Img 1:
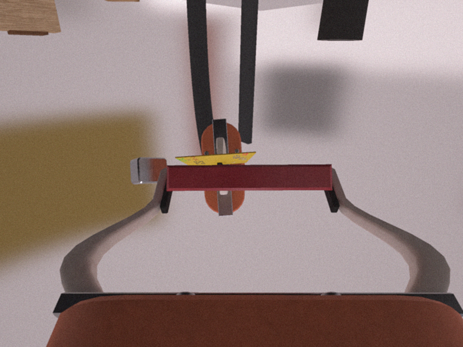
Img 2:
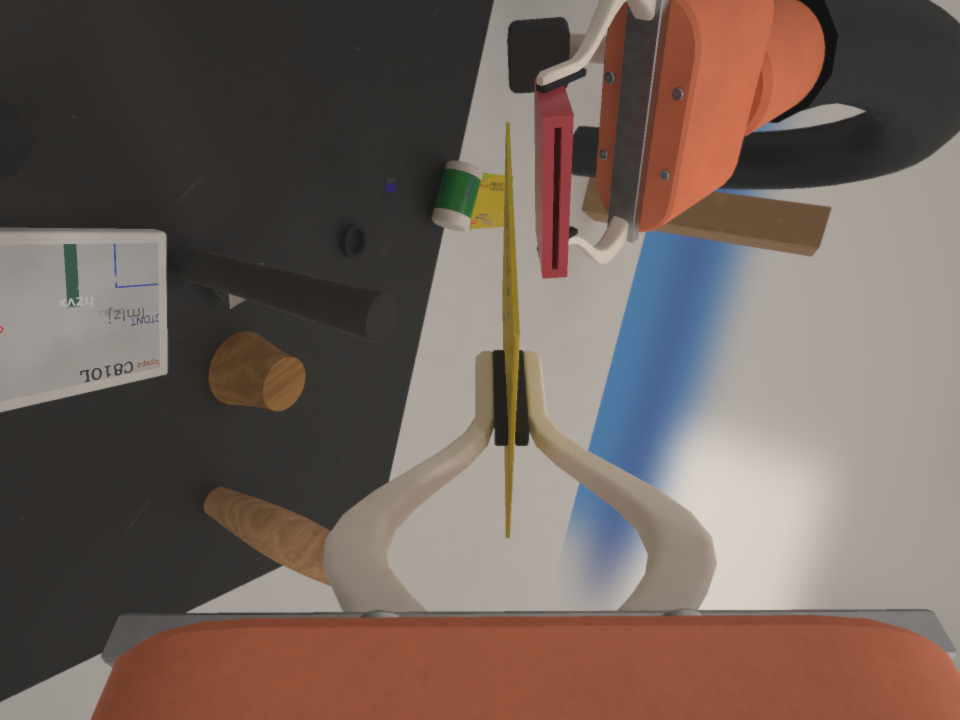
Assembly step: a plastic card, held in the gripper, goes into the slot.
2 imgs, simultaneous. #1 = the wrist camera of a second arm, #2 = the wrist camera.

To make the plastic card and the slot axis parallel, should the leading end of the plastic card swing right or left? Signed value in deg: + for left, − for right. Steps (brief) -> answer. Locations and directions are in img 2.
Leading end at (505, 218)
50 mm back along its center line: (508, 326)
If it were straight, that would be at (513, 333)
The difference has a component of 3.4 px left
At about 4.48 px/mm, that's 3.4 / 4.48 = 0.8 mm
Its rear end leans asin(0.8 / 50) = 1° that way, so its leading end points right
Answer: 1
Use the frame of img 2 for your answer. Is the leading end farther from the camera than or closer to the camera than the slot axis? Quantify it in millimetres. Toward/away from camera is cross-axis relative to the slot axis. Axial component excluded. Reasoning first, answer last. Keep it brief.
Leading end at (505, 218), slot at (556, 205)
Gap along the axis ≈ 38.0 mm
Pushed straight in, it lands at (501, 160)
Its miss has a component of 54.1 px closer to the camera
Scale that way ≈ 2.68 px/mm
Offset = 54.1 / 2.68 = 20.2 mm
Answer: Closer, 20.2 mm
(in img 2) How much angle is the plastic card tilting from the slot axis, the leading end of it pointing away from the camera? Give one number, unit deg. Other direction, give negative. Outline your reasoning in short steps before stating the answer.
If it were straight, the plastic card would be seen about 30° from end-on
It's seen about 28° from end-on
Its rear end leans 30 - 28 = 2° closer to the camera, so its leading end points farther from the camera
Answer: 2
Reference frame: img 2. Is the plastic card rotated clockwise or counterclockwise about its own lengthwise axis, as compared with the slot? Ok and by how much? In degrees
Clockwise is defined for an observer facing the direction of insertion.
Clockwise, 4°
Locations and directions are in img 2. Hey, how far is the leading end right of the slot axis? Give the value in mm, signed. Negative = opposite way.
-16.4
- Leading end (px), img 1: (215, 154)
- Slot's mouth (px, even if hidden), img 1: (245, 180)
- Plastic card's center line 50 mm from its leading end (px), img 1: (217, 161)
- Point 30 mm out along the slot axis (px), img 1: (243, 182)
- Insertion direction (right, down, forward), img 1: [-0.02, -0.06, -1.00]
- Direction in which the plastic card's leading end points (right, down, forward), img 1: [0.03, -0.04, -1.00]
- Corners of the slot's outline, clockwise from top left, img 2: (554, 129), (561, 129), (557, 269), (552, 269)
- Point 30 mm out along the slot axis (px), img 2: (565, 252)
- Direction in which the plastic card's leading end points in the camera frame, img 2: [0.02, -0.67, 0.74]
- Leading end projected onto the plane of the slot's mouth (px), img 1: (210, 145)
